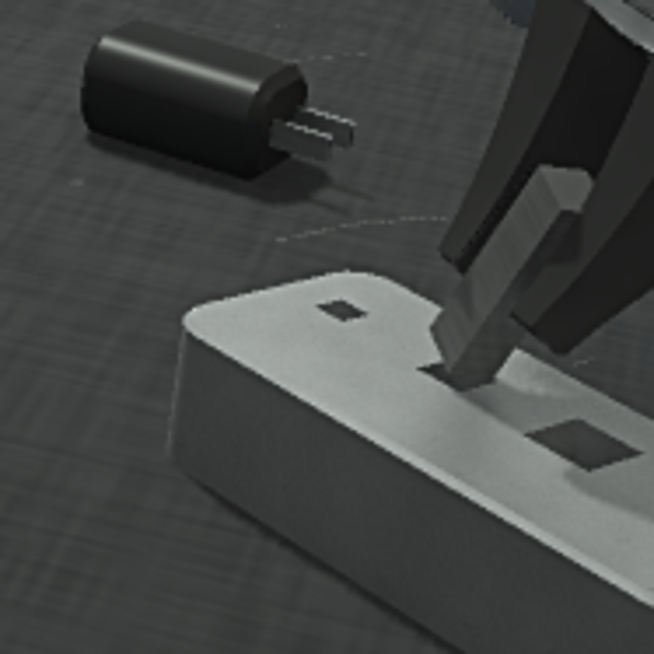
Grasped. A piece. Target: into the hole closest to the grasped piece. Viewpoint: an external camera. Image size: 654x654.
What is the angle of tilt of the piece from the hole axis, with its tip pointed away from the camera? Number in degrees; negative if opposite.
17
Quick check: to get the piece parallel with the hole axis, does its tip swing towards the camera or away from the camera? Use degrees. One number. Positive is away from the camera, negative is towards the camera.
-17
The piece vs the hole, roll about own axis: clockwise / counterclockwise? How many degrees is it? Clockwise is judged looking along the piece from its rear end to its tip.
Can't tell exactly from this view: somewhere between 42° clockwise and 13° clockwise. I'd look again from closer, or from another side.
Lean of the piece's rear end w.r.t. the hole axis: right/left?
right
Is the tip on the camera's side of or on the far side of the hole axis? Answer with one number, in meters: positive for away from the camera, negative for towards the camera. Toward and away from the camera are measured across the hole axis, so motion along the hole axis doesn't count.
0.000
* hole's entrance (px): (457,374)
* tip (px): (461,352)
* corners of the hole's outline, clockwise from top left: (416,368), (456,357), (499,381), (459,392)
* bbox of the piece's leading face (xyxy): [428, 328, 495, 377]
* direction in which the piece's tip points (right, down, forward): [-0.39, 0.78, 0.49]
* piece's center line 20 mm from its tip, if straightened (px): (477,250)
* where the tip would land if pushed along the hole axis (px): (458,374)
